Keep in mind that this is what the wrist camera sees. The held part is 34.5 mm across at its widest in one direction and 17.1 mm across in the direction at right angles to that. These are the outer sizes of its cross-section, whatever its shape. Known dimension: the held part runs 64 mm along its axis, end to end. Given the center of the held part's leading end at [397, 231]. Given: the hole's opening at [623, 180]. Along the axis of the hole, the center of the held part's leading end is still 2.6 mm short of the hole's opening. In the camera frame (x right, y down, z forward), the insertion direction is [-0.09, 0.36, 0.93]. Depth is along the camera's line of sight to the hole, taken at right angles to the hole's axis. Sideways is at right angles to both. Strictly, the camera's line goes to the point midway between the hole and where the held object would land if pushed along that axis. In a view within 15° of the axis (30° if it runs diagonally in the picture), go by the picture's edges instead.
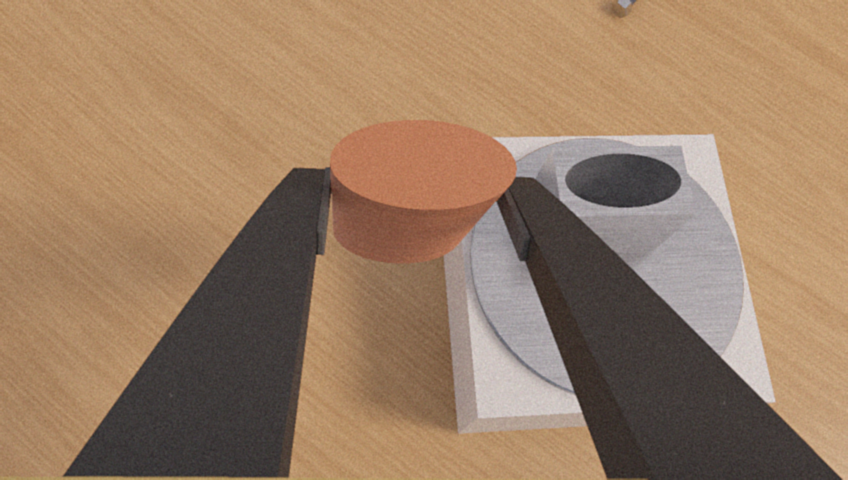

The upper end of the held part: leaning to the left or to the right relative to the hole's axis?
right
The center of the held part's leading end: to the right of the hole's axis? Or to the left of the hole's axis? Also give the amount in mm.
left, 48.1 mm
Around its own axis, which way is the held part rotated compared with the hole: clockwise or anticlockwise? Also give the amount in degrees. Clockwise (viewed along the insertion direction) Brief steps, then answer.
Across its tip, its midline runs from [334, 229] to [460, 234]
Matched to the hole, that would run from [334, 233] to [460, 230]
So it's rolled about 4° clockwise
=> clockwise, 4 degrees
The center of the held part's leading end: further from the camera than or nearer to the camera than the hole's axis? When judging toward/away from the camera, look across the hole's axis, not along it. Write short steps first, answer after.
Tip at [397, 231], hole at [623, 180]
Gap along the axis ≈ 2.6 mm
Pushed straight in, it lands at [397, 235]
Its miss has a component of 154.0 px nearer to the camera
Scale that way ≈ 3.23 px/mm
Offset = 154.0 / 3.23 = 47.7 mm
=> nearer
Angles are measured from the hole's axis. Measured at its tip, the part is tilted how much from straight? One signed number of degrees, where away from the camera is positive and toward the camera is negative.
+8°
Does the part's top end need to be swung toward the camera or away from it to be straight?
The top end needs to be swung away from the camera.
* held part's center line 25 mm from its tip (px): [406, 211]
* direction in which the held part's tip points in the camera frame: [-0.10, 0.19, 0.98]
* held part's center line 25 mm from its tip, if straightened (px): [404, 193]
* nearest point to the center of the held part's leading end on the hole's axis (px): [626, 176]
